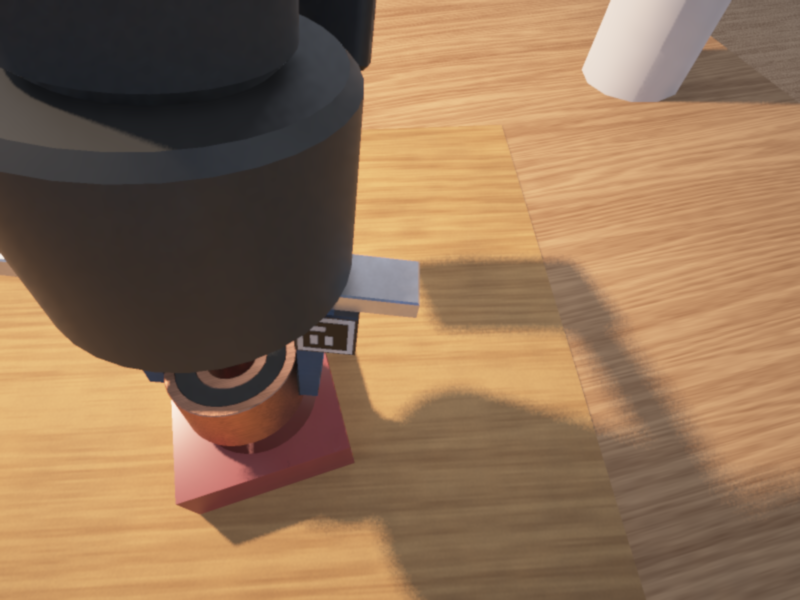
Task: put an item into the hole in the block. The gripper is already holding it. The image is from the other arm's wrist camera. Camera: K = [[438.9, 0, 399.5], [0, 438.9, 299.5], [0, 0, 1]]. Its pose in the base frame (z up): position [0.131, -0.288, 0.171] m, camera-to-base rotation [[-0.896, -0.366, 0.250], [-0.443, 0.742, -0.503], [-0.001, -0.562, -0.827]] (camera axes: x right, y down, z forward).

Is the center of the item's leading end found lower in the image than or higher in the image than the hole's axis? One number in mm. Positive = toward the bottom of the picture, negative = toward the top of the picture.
0.2
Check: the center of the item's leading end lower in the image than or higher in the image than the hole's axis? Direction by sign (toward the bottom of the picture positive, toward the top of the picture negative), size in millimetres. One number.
0.2
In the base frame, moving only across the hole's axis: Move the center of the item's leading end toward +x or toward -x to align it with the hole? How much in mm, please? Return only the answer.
2.6 mm -x
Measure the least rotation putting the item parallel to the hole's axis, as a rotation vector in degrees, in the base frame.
[-8, -4, 0]
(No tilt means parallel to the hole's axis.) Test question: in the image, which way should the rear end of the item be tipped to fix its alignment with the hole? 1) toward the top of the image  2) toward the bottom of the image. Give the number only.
2
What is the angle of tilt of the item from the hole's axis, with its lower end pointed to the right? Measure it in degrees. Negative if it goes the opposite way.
-0.4
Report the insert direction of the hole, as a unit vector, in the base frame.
[0.00, 0.00, -1.00]
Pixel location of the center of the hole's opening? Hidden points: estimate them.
(259, 395)
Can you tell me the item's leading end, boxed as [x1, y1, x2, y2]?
[185, 344, 305, 445]
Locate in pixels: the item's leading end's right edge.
(304, 390)
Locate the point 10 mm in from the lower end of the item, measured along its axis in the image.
(239, 374)
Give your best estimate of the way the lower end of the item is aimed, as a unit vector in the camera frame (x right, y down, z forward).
[-0.01, 0.68, 0.73]
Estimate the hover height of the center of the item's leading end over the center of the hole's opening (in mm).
5.0
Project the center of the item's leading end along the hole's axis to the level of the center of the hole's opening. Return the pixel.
(250, 395)
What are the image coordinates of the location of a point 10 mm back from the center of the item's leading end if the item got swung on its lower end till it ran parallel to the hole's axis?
(237, 378)
